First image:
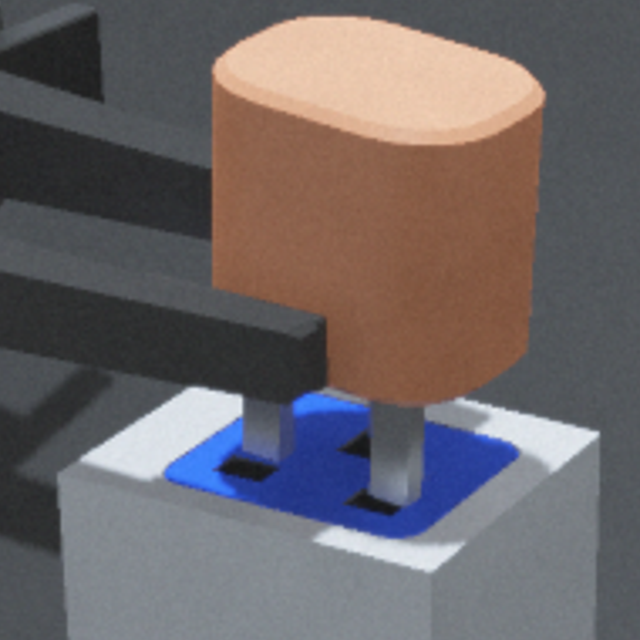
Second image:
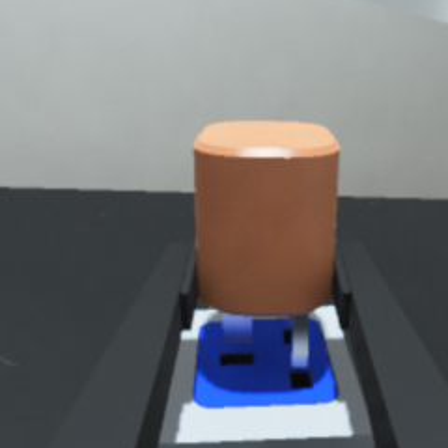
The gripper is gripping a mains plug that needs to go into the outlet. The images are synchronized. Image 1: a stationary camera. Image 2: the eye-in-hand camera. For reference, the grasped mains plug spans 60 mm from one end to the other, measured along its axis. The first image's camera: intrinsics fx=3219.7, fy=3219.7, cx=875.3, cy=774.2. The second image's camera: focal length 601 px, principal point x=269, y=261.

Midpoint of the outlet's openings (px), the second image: x=263, y=357
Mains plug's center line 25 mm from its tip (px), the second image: x=265, y=261
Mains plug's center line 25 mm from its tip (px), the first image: x=372, y=299

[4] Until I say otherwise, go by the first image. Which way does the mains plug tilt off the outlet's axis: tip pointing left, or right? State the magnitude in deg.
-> 2° left

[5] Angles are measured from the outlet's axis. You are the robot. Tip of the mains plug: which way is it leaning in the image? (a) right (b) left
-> b

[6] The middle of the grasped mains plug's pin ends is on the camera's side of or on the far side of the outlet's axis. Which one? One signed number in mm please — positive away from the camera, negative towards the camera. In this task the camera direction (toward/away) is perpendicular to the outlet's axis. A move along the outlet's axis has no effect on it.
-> -2

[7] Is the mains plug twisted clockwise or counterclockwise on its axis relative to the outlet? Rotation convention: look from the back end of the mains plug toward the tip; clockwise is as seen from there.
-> Clockwise
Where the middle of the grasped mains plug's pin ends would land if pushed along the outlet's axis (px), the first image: x=367, y=468
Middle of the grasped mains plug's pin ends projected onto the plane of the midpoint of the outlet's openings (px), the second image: x=263, y=349
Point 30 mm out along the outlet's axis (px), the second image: x=262, y=262

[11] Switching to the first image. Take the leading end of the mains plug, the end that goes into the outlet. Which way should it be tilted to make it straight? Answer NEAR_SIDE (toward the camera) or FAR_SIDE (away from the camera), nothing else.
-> NEAR_SIDE

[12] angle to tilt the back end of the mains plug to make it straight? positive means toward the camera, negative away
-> -3°
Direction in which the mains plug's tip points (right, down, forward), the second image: [-0.01, 0.93, 0.37]

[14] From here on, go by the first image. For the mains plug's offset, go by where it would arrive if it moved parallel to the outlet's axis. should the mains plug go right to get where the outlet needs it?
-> no

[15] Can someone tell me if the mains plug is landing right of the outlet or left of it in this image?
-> It's landing right of it.
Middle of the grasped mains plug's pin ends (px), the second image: x=263, y=341
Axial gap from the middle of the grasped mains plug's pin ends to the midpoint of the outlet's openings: 3 mm
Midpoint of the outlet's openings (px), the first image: x=344, y=461
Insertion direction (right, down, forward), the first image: [-0.07, 0.86, 0.51]
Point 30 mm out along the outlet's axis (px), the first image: x=341, y=274
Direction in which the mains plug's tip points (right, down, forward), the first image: [-0.12, 0.83, 0.54]
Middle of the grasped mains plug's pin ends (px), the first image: x=366, y=452
